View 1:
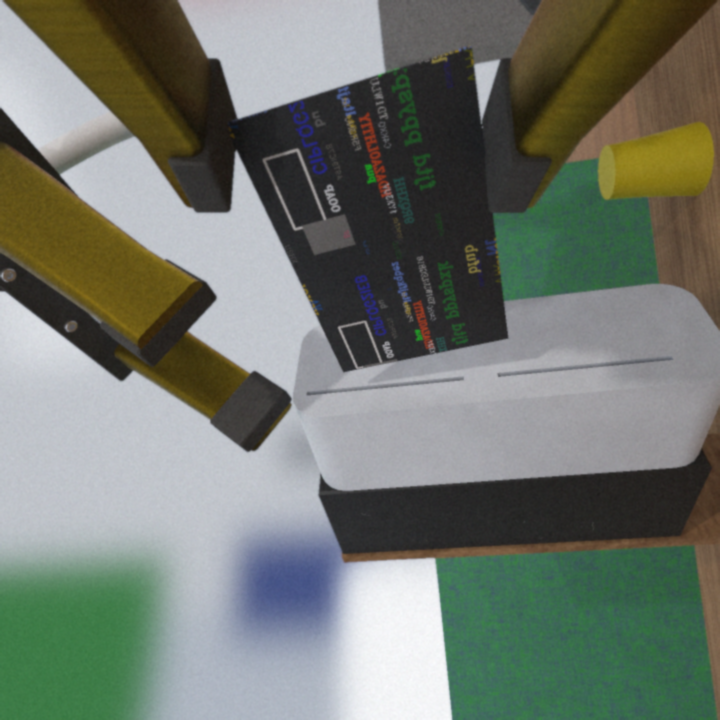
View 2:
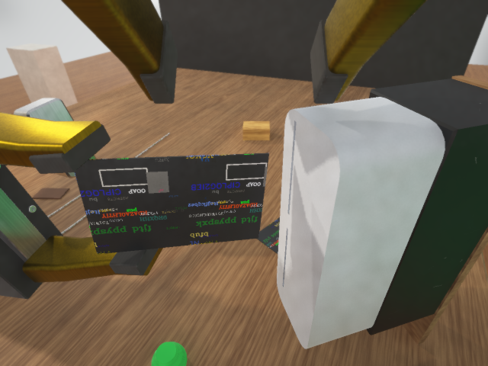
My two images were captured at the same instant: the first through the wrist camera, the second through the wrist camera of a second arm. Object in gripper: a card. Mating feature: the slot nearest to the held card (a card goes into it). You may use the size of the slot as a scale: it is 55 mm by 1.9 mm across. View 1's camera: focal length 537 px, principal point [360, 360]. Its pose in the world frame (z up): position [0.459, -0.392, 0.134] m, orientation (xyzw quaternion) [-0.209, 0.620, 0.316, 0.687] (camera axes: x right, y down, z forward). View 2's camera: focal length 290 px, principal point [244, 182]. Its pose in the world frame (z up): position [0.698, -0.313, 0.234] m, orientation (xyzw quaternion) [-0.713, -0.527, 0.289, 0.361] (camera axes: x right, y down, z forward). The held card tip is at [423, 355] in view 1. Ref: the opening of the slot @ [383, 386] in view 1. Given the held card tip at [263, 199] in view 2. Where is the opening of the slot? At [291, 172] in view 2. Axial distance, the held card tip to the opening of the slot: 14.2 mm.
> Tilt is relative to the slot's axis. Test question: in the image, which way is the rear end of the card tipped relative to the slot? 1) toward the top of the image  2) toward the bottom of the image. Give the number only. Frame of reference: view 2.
1

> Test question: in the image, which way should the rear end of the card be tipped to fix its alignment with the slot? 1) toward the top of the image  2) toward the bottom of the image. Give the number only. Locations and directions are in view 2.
2

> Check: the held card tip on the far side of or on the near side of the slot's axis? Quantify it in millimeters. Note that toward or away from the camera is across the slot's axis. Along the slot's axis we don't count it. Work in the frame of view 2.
Far side, 10.6 mm

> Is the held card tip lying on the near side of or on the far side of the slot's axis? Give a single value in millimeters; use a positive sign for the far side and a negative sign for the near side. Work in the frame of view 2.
10.6

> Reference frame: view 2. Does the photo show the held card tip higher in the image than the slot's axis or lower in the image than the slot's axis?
Lower
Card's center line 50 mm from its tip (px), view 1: [384, 228]
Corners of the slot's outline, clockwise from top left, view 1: [308, 391], [462, 376], [463, 380], [307, 395]
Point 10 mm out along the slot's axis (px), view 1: [379, 365]
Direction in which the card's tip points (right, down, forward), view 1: [0.28, 0.65, 0.71]
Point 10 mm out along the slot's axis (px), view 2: [272, 176]
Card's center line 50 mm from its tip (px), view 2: [165, 206]
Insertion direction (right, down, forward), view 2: [0.96, -0.18, 0.21]
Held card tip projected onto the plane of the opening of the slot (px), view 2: [288, 194]
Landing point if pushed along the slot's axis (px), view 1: [427, 385]

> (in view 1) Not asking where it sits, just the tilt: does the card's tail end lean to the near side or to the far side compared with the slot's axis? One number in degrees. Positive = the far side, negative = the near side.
-4

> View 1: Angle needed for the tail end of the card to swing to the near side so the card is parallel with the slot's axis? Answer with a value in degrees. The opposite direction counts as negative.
-4

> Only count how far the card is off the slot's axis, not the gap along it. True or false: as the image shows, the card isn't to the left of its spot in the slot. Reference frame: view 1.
True

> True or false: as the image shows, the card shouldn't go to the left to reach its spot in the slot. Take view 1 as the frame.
False

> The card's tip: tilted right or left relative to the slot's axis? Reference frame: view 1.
Right

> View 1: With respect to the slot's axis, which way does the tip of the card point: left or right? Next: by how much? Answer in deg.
Right, 7°
